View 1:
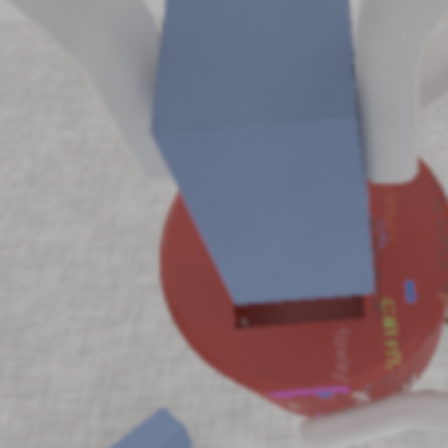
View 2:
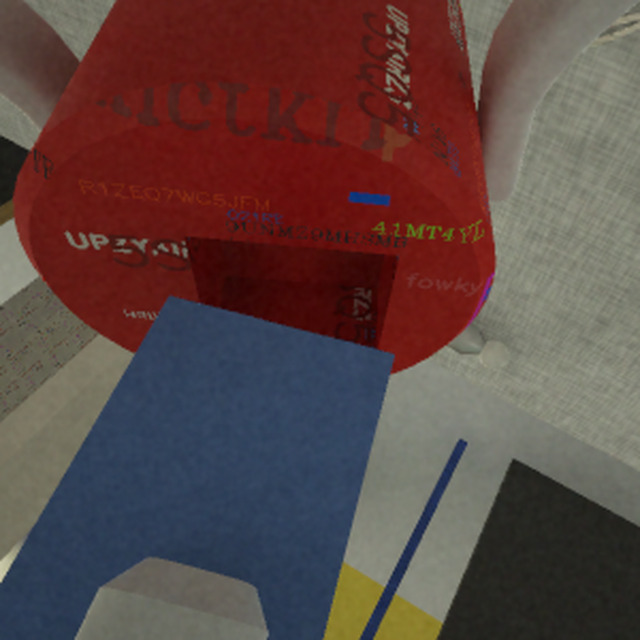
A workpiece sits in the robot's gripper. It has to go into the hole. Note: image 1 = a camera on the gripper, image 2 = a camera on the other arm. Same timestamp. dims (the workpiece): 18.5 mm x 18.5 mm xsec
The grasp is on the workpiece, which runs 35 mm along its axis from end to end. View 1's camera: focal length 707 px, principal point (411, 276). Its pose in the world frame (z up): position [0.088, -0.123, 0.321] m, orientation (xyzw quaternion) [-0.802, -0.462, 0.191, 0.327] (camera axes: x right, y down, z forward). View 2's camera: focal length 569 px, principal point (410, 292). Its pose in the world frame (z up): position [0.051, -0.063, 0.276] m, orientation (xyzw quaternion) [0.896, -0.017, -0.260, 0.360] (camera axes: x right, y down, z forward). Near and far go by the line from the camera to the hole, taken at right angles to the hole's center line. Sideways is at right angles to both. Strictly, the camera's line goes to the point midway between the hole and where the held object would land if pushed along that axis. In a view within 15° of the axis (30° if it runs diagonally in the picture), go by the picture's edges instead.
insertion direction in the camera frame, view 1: [-0.01, 0.27, 0.96]
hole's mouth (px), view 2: (294, 306)
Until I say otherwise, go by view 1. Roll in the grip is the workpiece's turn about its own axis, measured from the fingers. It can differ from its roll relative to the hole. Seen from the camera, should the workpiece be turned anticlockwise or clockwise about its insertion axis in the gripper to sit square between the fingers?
Clockwise
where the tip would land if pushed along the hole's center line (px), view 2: (295, 292)
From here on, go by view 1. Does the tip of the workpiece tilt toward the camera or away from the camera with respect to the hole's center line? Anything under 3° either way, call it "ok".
toward
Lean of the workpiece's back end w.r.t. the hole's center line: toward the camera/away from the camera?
away
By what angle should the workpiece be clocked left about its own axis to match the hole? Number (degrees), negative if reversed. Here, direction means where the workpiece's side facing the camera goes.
0
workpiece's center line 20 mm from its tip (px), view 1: (281, 149)
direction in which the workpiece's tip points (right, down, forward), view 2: [0.19, -0.77, 0.61]
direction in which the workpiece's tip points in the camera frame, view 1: [0.00, 0.47, 0.88]
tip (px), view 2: (284, 378)
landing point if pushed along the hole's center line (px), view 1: (313, 260)
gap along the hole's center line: 10 mm
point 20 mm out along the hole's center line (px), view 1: (274, 215)
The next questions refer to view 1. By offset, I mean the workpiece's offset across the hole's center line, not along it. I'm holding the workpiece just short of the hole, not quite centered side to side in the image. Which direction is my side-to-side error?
Rightward.
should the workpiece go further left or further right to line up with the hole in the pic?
further left
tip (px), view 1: (304, 239)
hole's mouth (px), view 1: (297, 261)
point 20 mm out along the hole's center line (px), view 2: (270, 498)
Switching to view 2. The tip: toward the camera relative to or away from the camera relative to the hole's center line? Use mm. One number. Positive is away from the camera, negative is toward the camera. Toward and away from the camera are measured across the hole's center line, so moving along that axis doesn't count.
-2
